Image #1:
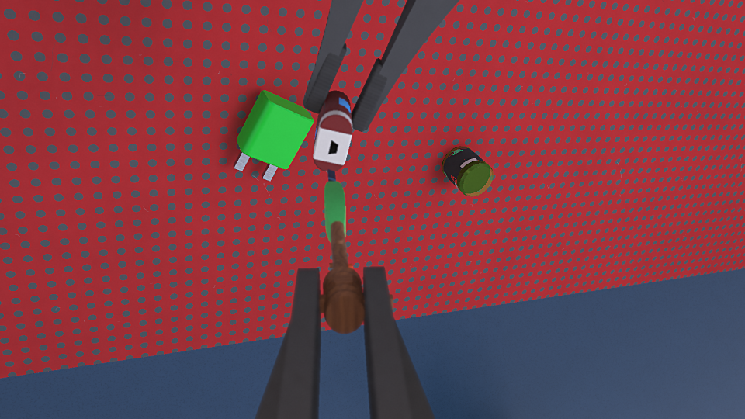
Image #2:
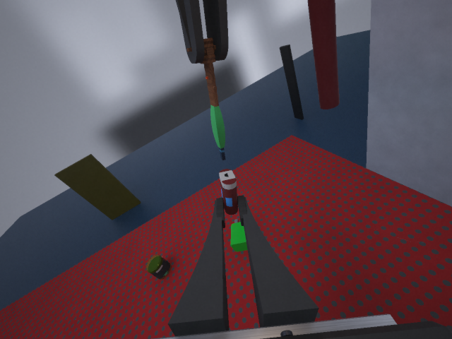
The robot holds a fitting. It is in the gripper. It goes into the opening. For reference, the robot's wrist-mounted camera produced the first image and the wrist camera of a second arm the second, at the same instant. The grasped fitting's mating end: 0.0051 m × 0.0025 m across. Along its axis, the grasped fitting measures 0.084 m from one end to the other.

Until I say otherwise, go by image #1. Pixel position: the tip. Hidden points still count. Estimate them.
(331, 175)
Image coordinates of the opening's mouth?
(333, 148)
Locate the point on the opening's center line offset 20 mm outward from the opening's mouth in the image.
(333, 167)
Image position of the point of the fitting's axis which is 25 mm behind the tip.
(334, 205)
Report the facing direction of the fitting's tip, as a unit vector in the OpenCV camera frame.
[-0.10, -0.43, 0.90]
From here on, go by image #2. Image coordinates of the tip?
(222, 159)
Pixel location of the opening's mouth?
(226, 175)
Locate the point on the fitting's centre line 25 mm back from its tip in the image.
(218, 132)
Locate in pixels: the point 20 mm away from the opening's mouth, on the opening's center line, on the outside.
(224, 155)
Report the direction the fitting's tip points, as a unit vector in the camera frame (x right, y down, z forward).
[0.12, 0.81, 0.58]
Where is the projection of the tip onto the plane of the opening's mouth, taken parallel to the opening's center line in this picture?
(224, 171)
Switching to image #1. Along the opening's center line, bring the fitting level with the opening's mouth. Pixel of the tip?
(331, 162)
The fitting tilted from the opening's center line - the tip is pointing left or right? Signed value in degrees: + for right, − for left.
-2.4
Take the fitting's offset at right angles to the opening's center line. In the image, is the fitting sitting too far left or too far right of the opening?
Left
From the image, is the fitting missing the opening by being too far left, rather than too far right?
Yes
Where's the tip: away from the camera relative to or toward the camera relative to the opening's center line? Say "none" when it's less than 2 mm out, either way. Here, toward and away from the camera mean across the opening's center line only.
Away
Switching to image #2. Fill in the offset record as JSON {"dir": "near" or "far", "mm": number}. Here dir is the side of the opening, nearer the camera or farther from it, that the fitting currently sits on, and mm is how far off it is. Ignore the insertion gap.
{"dir": "far", "mm": 5.4}
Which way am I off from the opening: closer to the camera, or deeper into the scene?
Deeper into the scene.
